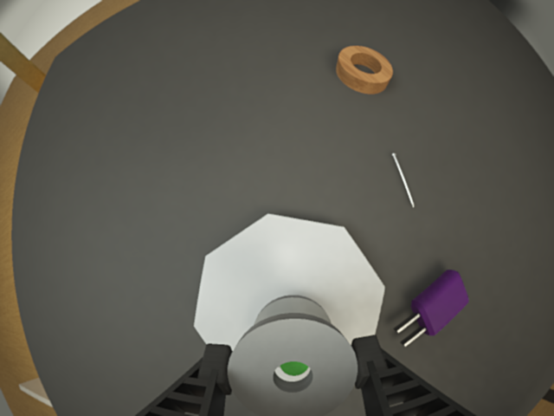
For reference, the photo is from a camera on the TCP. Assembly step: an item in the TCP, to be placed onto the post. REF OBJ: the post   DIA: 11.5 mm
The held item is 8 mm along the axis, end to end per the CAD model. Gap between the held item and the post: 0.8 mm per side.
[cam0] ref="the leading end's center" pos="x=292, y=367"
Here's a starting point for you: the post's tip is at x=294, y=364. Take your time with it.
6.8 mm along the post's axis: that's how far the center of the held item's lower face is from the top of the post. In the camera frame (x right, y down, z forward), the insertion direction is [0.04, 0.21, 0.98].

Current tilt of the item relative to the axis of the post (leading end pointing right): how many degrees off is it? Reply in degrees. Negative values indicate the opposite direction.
0
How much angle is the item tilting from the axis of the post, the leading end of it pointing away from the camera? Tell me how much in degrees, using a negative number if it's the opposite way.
0
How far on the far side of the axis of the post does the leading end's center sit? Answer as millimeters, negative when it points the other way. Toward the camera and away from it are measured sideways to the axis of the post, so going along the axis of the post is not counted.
-2
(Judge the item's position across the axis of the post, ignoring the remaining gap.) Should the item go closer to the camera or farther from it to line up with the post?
Farther
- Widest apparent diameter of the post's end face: 29 px
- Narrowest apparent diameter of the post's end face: 24 px
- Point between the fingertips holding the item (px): x=291, y=352
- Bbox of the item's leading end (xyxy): [233, 312, 351, 410]
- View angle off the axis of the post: 27°
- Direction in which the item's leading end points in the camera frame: [0.04, 0.21, 0.98]
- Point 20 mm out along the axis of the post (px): x=296, y=390
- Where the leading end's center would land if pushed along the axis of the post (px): x=292, y=359
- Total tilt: 0°
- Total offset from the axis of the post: 3 mm
